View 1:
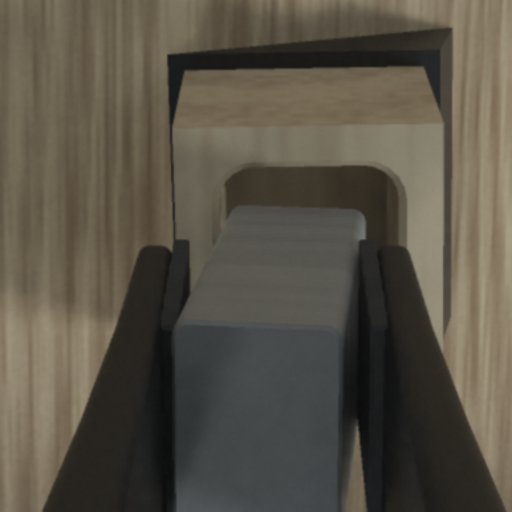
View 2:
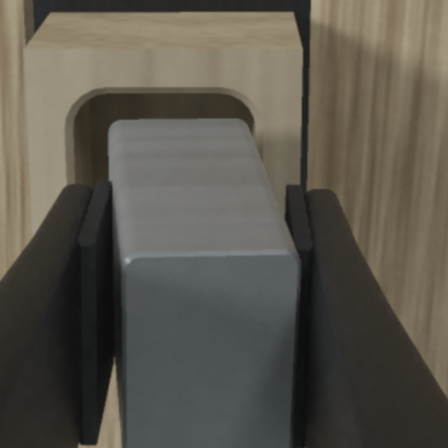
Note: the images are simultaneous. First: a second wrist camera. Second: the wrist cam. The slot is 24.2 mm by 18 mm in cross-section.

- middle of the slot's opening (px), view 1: (310, 282)
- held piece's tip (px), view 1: (296, 301)
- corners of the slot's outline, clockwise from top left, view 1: (218, 170), (399, 167), (399, 390), (224, 393)
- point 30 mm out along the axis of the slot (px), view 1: (318, 422)
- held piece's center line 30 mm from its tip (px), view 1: (261, 424)
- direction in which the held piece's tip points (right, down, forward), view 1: [0.11, -0.15, 0.98]
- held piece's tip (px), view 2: (178, 214)
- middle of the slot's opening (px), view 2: (165, 214)
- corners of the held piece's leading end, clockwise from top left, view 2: (108, 118), (249, 117), (243, 304), (110, 307)
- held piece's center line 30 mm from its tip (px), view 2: (206, 350)
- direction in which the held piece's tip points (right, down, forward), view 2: [-0.09, -0.40, 0.91]
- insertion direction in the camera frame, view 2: [0.02, -0.34, 0.94]
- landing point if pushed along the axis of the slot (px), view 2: (179, 205)
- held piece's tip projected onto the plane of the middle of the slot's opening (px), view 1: (296, 290)
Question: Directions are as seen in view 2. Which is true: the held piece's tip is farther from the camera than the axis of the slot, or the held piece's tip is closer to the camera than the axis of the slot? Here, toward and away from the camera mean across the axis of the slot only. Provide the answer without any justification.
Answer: closer
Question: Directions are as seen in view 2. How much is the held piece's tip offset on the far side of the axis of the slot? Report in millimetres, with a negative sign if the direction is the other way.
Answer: -1.0
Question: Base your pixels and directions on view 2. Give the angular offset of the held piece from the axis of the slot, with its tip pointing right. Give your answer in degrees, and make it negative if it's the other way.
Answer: -7
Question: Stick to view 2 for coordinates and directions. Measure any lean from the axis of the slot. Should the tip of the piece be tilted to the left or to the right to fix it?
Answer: The tip should be tilted to the right.
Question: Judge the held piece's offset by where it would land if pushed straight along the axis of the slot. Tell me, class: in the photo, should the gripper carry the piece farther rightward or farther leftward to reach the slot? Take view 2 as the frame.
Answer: It should carry it farther leftward.
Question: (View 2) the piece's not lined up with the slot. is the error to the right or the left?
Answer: to the right
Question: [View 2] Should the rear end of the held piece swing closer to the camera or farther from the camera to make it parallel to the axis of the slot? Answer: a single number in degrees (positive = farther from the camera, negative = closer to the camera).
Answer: -3
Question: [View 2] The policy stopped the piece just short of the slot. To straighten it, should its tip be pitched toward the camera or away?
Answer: Its tip should be pitched away from the camera.
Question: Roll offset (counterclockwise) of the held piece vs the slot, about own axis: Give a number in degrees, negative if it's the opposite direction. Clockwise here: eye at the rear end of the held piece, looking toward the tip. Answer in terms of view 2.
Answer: -1
